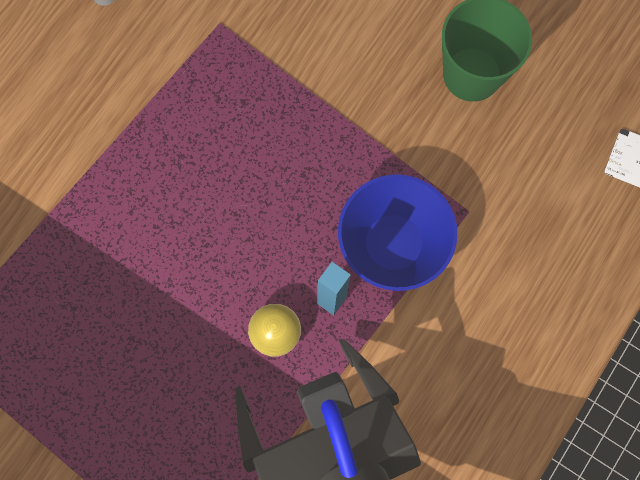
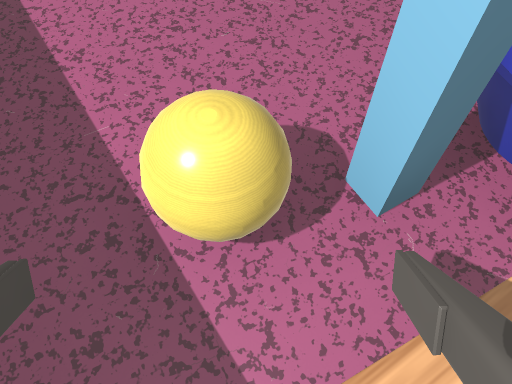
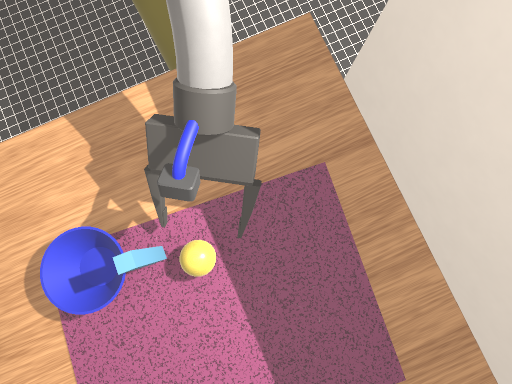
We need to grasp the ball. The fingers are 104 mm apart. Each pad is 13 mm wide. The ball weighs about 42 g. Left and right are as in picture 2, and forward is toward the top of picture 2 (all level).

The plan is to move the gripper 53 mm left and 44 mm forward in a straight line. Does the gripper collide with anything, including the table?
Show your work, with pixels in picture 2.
Path of the gripper's tip: [213, 273] to [67, 153]
Height above the table: 28 mm to 28 mm
After 40 mm, a finger hits the ball at [284, 177].
Answer: Yes.
